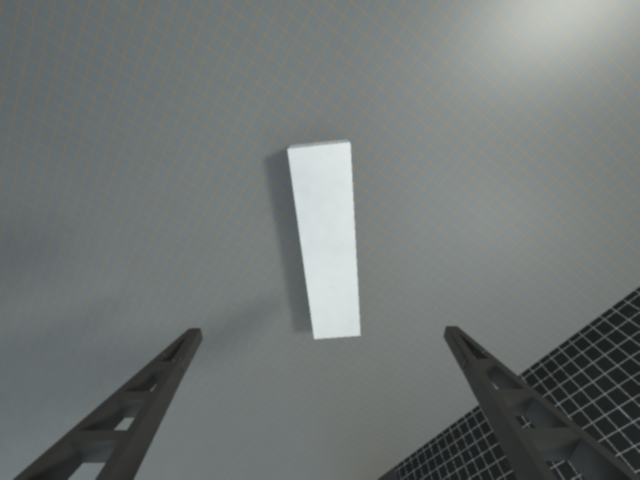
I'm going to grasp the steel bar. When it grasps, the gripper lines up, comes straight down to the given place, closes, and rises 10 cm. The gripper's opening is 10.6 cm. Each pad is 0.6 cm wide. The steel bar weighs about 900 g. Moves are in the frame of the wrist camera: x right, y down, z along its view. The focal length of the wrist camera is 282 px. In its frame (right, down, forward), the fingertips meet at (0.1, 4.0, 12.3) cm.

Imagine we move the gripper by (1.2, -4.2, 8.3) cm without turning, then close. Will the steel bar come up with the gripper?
Yes.

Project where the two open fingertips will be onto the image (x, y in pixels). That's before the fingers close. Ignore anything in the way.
(265, 239) and (410, 237)

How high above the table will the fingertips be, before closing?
0.8 cm

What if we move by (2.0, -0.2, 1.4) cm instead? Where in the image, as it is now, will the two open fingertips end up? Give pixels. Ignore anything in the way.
(253, 319) and (472, 317)
